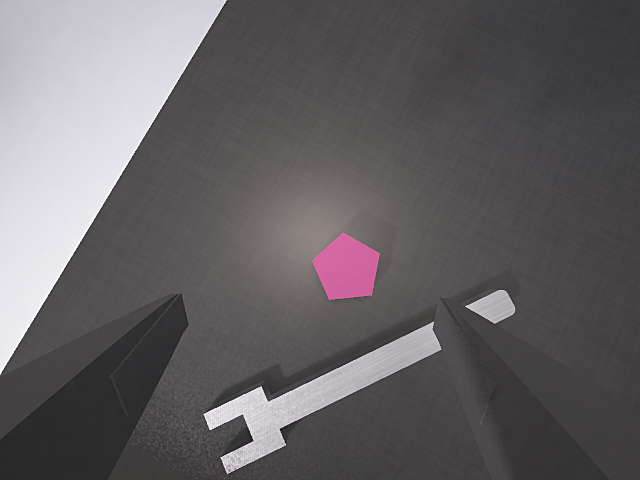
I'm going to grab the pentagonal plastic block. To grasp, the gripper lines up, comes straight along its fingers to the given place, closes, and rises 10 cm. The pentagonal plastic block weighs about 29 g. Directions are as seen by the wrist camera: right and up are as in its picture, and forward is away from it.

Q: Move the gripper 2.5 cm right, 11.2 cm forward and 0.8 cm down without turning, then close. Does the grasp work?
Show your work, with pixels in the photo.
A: Open fingertips: [285, 284] and [407, 286]
Their height above the table: 0.9 cm
Way in: clear.
The fingers overlap it by 1.3 cm from their tips.
Width at the pads: 4.1 cm
Once gripped, the pads press on it about 20° from head-on.
Weight: about 29 g
Center of mass: [346, 268]
The pads can hold that.
Answer: Yes
